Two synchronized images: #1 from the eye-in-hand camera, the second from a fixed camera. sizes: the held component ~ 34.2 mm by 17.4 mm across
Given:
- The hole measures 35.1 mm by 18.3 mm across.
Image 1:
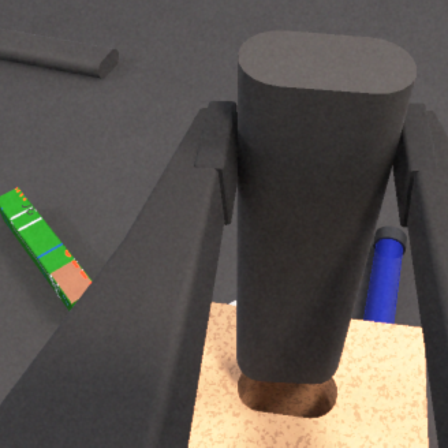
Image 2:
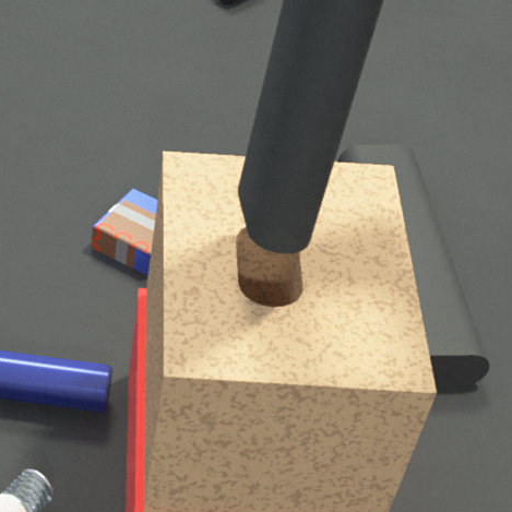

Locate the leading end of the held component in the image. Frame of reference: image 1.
(288, 356)

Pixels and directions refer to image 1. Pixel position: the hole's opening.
(287, 388)

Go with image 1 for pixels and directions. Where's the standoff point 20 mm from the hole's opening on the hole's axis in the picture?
(287, 358)

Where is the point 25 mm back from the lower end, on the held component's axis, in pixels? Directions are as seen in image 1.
(293, 318)

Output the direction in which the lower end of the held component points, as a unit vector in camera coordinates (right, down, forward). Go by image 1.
[-0.08, 0.72, 0.69]

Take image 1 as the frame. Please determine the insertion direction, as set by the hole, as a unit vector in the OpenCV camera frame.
[-0.02, 0.77, 0.64]

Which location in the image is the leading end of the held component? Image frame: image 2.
(273, 214)

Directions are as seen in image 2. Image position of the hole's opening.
(268, 263)

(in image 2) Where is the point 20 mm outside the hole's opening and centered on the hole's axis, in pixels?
(280, 209)

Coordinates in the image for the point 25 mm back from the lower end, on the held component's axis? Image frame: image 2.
(294, 136)

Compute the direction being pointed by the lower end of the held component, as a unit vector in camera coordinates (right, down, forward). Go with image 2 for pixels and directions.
[-0.10, 0.69, 0.72]

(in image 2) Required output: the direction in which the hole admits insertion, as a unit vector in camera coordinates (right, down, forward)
[-0.04, 0.64, 0.76]

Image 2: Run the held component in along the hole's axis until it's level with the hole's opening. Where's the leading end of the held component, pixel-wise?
(262, 263)

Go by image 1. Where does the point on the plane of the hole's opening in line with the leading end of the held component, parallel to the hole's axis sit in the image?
(287, 383)

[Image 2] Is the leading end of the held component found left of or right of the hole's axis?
left

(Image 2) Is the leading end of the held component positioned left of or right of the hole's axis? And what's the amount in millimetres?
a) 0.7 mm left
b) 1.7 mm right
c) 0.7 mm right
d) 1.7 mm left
d

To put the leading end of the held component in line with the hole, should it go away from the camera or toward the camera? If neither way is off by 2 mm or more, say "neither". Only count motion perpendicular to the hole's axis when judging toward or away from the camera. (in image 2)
neither

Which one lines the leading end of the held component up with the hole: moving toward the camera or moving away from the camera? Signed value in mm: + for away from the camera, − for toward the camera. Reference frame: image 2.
0.4

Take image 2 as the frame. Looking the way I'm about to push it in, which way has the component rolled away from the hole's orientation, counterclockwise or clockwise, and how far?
Counterclockwise, 6°.

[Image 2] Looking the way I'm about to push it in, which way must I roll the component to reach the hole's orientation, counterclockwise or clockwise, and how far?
Clockwise, 6°.

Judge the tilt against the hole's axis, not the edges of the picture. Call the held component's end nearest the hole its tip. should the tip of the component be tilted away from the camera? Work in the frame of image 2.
yes

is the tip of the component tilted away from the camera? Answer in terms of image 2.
no
